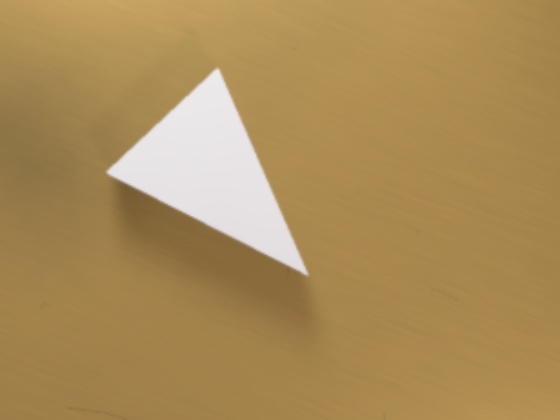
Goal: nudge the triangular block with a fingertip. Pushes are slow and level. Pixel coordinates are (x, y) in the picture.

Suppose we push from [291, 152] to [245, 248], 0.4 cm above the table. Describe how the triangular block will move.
It slides, and turns clockwise by about 35° (seen from above).
